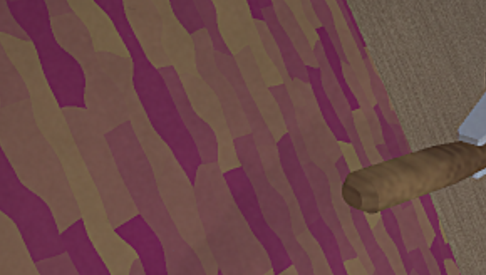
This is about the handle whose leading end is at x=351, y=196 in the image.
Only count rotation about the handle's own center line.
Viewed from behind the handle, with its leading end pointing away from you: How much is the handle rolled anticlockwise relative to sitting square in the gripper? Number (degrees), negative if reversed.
-4
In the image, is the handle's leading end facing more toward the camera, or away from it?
toward
